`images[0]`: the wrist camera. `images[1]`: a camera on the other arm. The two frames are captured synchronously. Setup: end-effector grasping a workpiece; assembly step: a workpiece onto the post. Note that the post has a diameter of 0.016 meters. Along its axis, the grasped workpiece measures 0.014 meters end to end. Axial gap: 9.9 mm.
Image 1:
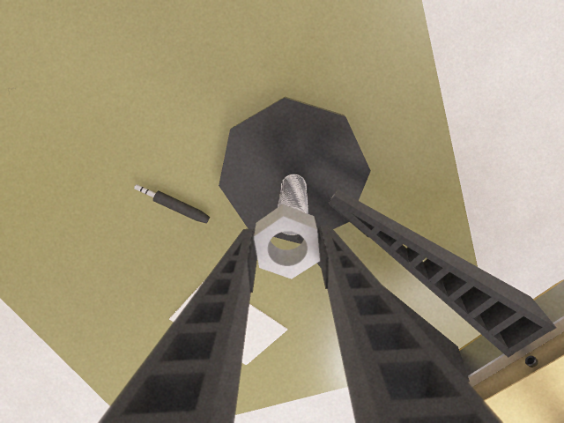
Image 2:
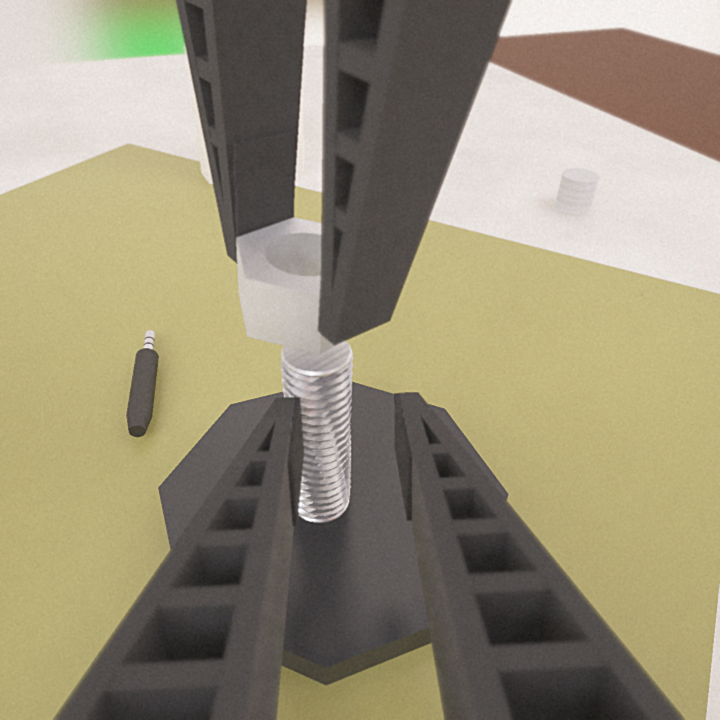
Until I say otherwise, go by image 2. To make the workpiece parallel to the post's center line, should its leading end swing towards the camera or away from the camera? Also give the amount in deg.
2° towards

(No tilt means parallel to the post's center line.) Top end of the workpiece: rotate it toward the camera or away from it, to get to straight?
Away
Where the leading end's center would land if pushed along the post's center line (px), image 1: (287, 223)
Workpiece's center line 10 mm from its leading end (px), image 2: (306, 269)

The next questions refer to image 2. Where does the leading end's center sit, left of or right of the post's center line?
Left

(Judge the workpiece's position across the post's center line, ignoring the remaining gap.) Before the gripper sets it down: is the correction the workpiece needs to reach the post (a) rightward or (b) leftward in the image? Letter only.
a

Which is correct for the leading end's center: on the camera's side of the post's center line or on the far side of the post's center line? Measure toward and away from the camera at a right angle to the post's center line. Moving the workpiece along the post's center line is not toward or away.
Far side
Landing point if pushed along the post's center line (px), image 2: (306, 348)

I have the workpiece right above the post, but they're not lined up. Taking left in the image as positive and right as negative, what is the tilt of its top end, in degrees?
-4°

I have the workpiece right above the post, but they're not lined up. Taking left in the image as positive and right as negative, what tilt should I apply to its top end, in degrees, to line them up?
4°
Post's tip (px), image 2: (316, 351)
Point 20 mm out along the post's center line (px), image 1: (290, 243)
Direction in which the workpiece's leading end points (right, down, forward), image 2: [-0.09, 0.76, 0.64]
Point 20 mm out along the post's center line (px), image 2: (314, 270)
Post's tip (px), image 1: (292, 221)
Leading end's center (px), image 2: (305, 310)
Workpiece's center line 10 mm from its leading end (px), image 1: (287, 244)
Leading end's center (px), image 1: (286, 234)

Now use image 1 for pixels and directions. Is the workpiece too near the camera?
No
